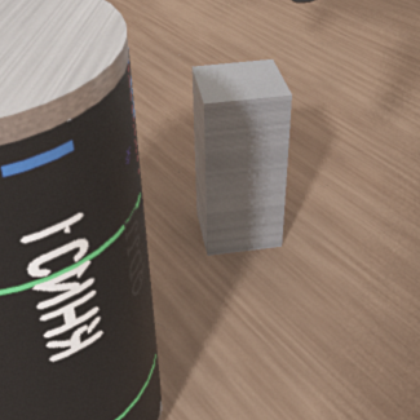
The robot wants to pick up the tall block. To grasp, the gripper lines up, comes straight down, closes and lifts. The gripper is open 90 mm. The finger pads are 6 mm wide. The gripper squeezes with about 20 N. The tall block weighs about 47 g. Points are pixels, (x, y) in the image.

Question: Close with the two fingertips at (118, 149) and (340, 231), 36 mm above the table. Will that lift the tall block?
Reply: No.
